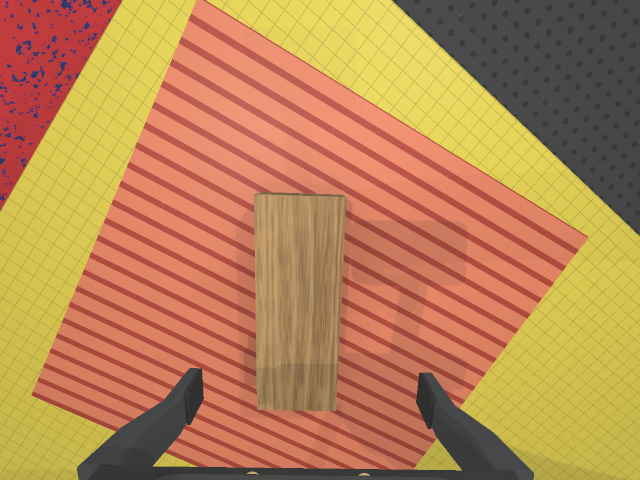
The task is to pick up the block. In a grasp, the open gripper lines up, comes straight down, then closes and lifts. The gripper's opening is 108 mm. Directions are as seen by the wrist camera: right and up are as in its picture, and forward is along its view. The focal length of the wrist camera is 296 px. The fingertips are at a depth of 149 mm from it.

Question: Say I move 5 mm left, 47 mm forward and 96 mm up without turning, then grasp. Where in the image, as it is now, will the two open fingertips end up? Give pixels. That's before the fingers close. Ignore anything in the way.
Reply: (223, 204) and (386, 208)

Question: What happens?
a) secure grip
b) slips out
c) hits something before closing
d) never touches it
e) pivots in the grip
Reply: a

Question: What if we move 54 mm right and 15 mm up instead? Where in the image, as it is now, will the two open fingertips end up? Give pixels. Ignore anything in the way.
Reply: (311, 352) and (524, 356)

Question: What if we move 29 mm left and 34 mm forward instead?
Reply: (177, 356) and (352, 359)

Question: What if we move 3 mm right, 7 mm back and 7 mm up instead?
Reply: (203, 375) and (427, 379)

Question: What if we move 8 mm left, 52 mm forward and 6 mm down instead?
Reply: (221, 355) and (380, 358)
